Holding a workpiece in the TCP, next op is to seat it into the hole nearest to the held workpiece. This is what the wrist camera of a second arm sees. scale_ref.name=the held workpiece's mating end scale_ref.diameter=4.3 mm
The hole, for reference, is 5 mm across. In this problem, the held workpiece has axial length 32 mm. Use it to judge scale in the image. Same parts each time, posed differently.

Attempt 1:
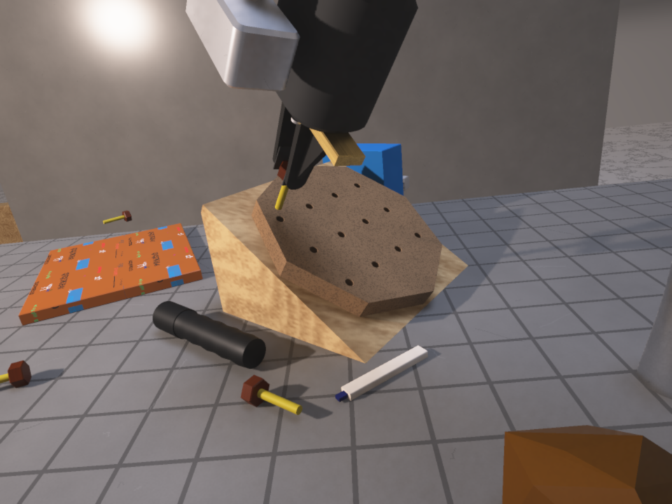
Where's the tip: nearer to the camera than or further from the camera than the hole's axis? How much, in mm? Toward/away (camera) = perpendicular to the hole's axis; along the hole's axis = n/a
0 mm
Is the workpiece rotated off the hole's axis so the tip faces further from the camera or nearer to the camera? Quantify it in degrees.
3 degrees further
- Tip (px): (278, 207)
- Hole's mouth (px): (280, 218)

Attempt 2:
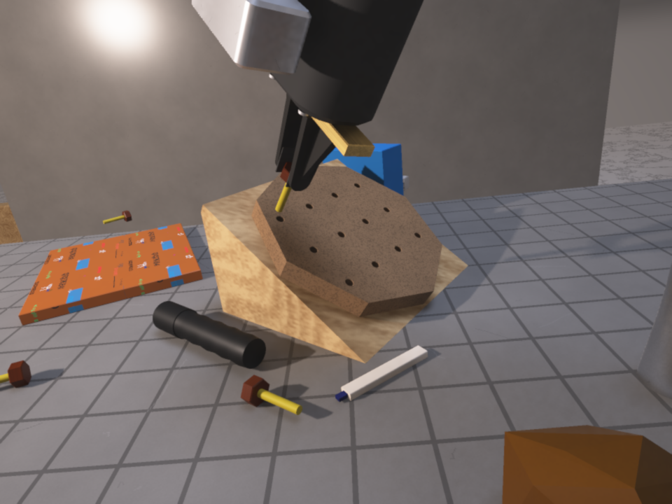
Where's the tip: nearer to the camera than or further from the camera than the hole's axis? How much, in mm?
5 mm nearer
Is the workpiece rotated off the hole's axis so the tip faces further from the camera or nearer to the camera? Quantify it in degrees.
3 degrees further
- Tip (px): (278, 209)
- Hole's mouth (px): (280, 218)

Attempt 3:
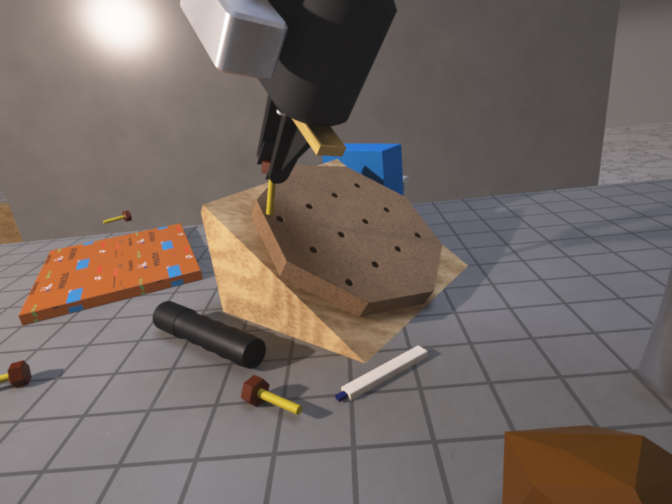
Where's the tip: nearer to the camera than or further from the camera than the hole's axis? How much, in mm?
3 mm nearer
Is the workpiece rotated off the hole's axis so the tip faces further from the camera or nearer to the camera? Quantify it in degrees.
24 degrees nearer
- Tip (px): (269, 214)
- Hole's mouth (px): (280, 218)

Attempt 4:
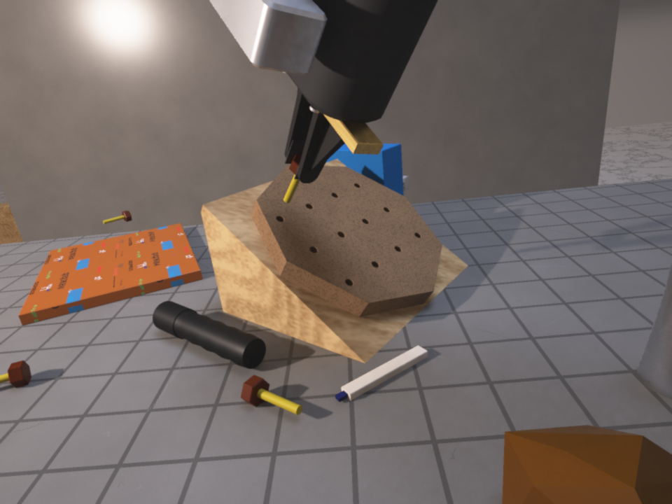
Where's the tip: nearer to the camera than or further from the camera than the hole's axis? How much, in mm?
4 mm further
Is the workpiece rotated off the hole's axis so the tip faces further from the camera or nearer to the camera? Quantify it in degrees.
5 degrees further
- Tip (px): (286, 200)
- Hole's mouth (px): (280, 218)

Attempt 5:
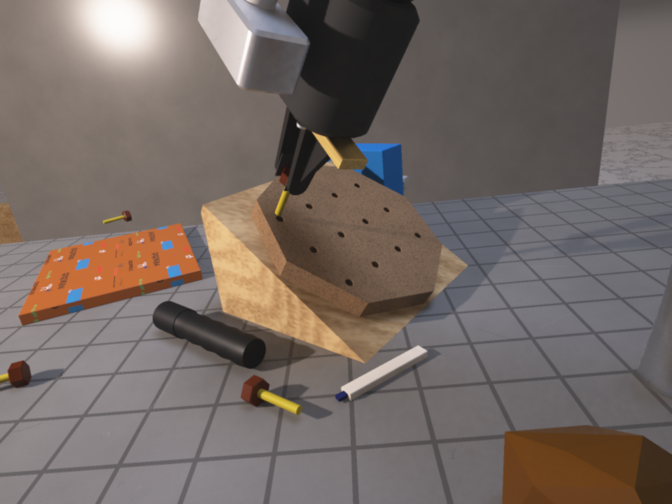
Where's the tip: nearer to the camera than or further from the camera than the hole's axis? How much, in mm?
2 mm further
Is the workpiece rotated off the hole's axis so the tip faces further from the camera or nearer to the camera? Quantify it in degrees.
1 degree further
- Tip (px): (278, 213)
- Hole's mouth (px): (280, 218)
